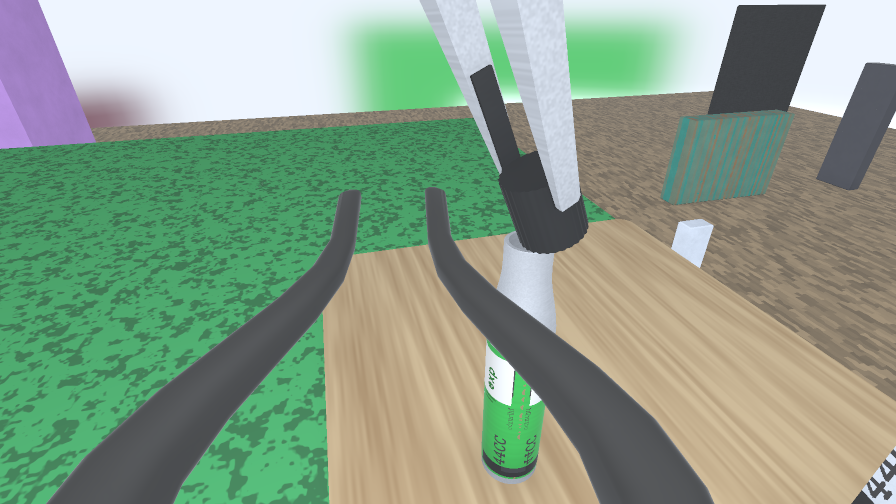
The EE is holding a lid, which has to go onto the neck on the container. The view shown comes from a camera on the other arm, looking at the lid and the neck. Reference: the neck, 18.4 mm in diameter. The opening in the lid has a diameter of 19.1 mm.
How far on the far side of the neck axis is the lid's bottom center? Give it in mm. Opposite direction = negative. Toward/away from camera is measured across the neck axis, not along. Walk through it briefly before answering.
Bottom at (552, 230), neck at (529, 240)
Gap along the axis ≈ 6.5 mm
Pushed straight on, it lands at (550, 246)
Its miss has a component of 4.3 px toward the camera
Scale that way ≈ 1.31 px/mm
Offset = 4.3 / 1.31 = 3.3 mm
Answer: -3.3
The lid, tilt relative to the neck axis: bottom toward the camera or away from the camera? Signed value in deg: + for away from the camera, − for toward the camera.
13
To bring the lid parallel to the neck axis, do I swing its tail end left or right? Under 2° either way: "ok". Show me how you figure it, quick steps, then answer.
Bottom at (552, 230)
20 mm back along its center line: (538, 182)
If it were straight, that would be at (559, 175)
The difference has a component of 20.1 px left
At about 3.19 px/mm, that's 20.1 / 3.19 = 6.3 mm
Its tail end leans asin(6.3 / 20) = 18° that way, so its bottom points right
Answer: Right
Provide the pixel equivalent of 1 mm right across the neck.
2.8
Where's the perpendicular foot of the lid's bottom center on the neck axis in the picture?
(531, 224)
